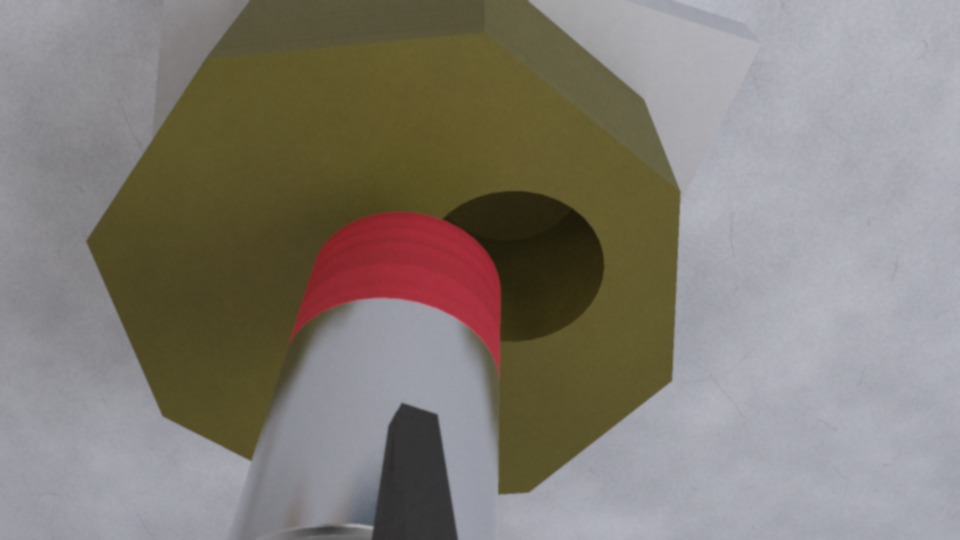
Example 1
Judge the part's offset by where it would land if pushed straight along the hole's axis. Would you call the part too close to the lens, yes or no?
Yes

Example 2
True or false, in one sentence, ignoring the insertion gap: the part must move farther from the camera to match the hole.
True, it must move farther from the camera.

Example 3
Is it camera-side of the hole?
Yes.

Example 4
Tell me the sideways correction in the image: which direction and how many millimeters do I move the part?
Right, 19 mm

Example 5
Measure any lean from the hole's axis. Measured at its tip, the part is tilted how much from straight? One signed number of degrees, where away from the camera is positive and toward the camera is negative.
-2°

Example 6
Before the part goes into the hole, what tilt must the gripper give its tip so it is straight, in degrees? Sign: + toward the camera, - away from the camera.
-2°
